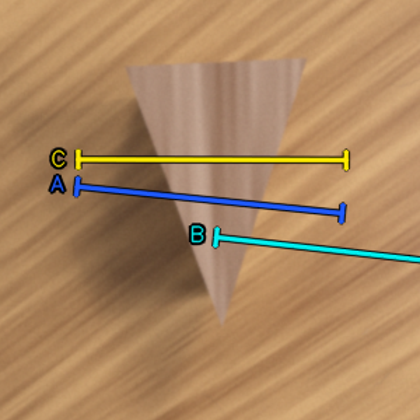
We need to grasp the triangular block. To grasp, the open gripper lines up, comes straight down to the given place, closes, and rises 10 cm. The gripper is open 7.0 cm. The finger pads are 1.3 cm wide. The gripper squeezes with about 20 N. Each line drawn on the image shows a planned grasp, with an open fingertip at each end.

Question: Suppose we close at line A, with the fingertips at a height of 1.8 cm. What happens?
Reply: It's held firmly, and lifts cleanly.
